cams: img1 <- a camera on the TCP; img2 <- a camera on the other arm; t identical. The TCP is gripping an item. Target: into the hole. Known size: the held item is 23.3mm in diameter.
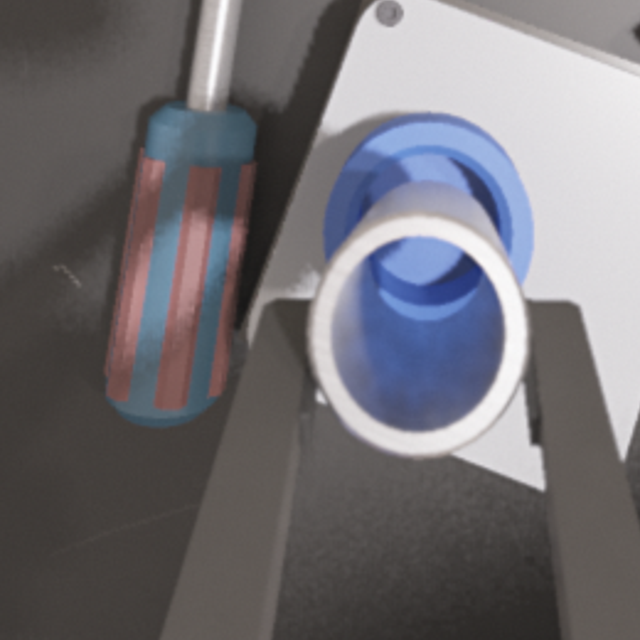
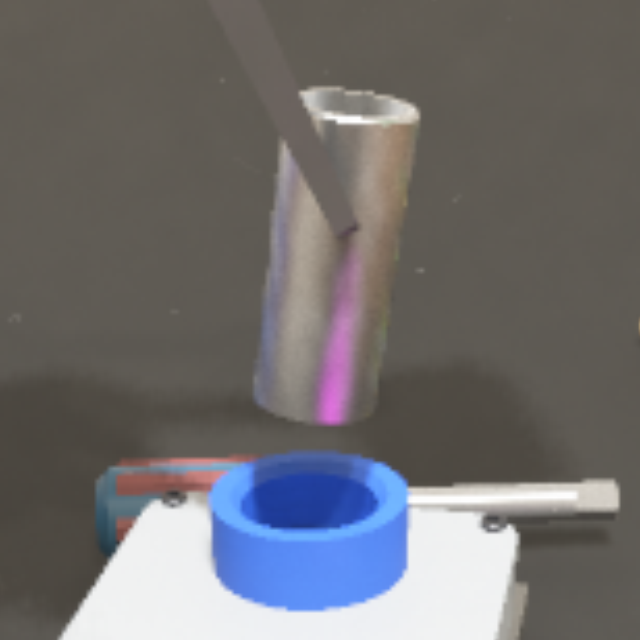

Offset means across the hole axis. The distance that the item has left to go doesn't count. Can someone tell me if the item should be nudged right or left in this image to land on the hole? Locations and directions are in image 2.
It should be nudged left.
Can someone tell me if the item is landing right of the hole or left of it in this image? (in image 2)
It's landing right of it.
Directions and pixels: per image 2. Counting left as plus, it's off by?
-1.4 mm
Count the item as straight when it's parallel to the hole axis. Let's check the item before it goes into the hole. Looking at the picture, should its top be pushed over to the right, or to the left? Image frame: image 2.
Left
